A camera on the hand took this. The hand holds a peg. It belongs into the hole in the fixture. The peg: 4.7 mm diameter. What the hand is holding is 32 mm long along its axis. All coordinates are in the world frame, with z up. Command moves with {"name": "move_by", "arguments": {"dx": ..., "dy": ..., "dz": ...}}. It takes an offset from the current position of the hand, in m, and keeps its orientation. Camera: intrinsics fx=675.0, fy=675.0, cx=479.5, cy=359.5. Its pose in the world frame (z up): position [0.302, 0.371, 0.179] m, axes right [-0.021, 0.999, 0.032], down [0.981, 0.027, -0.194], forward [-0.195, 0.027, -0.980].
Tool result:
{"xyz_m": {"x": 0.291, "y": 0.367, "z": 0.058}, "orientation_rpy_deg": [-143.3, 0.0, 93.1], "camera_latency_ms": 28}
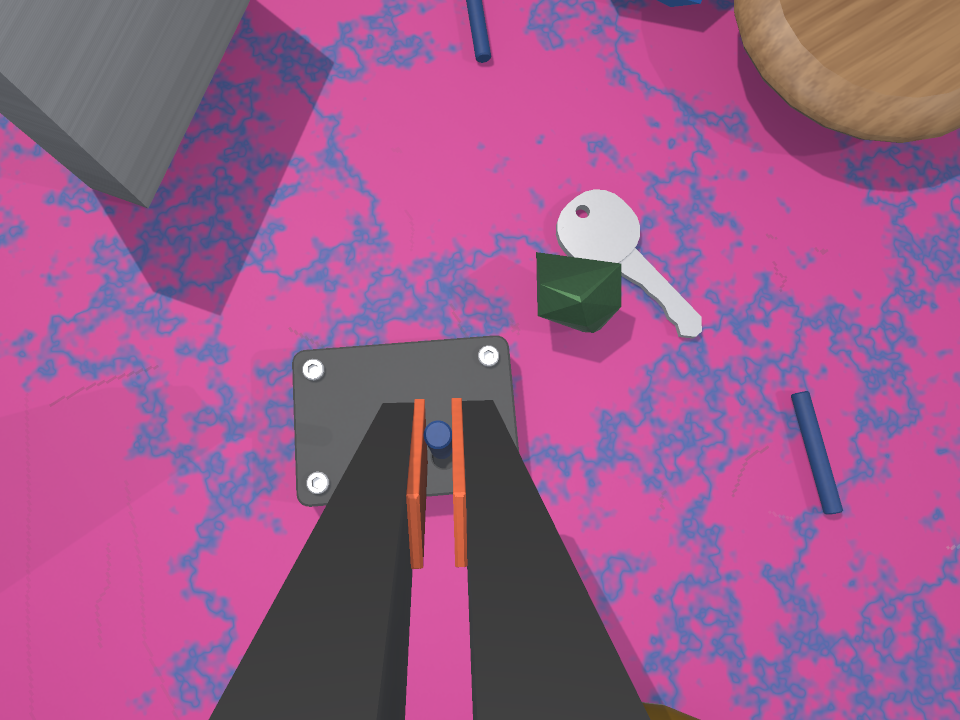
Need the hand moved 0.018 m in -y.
{"name": "move_by", "arguments": {"dx": 0.000, "dy": -0.018, "dz": 0.000}}
